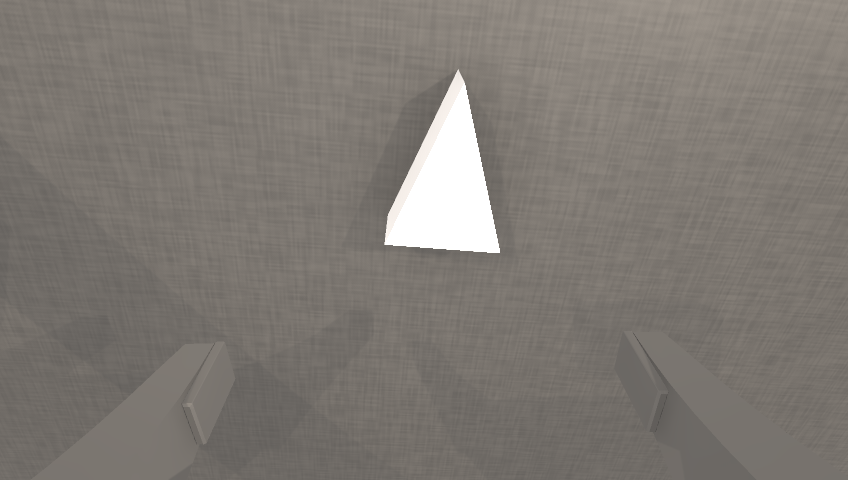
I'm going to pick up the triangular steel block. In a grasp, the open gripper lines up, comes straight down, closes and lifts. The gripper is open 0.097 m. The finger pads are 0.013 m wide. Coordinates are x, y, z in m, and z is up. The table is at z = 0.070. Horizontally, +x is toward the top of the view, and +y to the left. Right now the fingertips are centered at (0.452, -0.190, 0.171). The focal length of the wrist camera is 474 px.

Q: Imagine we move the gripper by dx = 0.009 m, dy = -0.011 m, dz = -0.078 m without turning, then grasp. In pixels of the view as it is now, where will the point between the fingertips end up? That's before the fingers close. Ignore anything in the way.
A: (448, 196)

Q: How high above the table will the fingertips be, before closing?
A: 0.023 m

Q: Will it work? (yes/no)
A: yes
